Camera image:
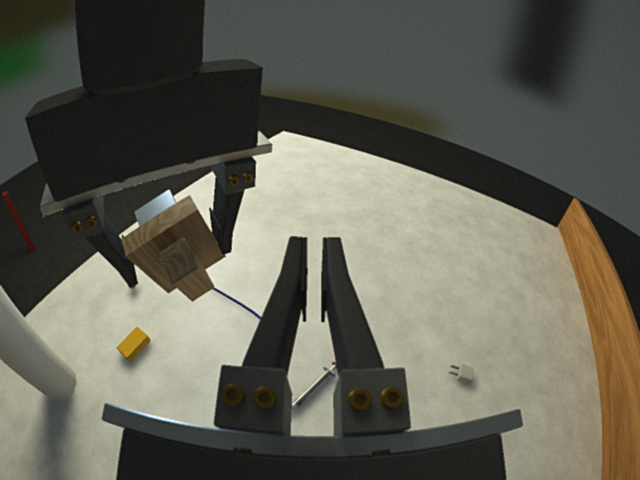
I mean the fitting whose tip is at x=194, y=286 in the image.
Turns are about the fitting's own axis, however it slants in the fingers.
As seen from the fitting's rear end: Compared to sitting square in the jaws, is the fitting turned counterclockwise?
no
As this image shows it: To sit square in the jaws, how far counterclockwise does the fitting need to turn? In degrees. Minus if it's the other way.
-17
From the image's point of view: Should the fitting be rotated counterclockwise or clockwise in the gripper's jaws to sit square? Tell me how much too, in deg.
17 degrees clockwise
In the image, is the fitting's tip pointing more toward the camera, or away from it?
toward
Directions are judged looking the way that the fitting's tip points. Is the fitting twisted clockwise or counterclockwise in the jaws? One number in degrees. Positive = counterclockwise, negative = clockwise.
-17
